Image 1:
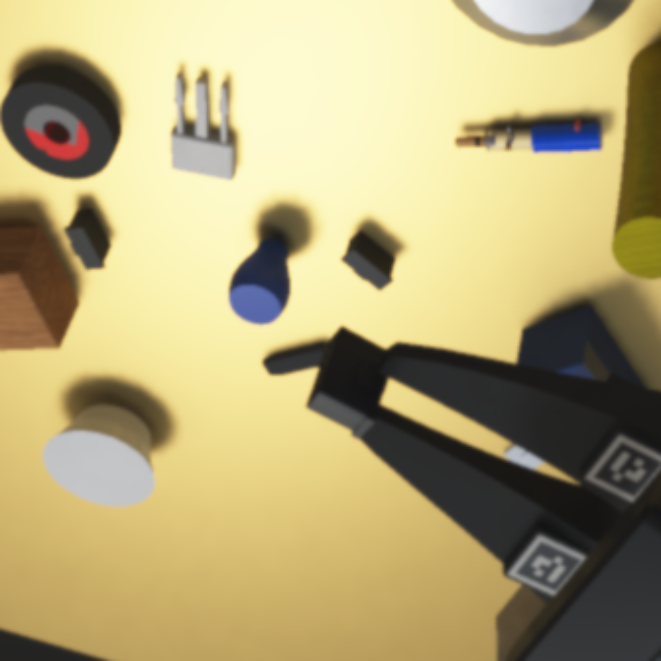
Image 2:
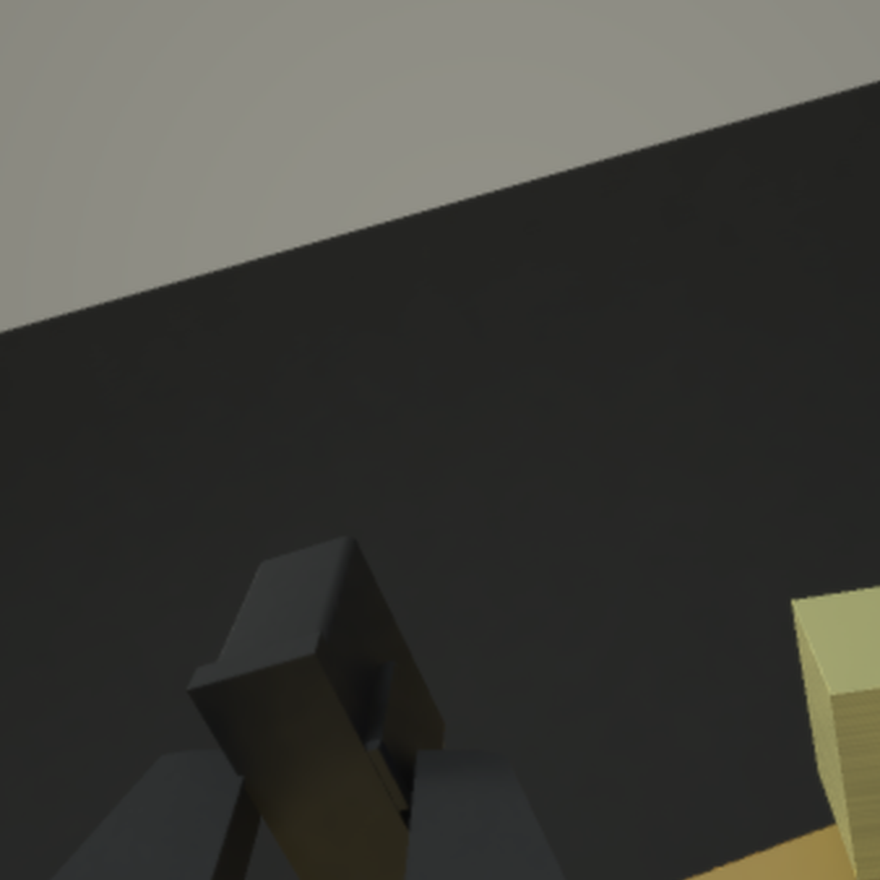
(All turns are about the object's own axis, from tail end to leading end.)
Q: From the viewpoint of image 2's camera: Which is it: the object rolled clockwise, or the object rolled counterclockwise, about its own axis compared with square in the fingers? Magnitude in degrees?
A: 20° counterclockwise
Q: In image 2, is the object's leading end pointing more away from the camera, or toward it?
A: Away
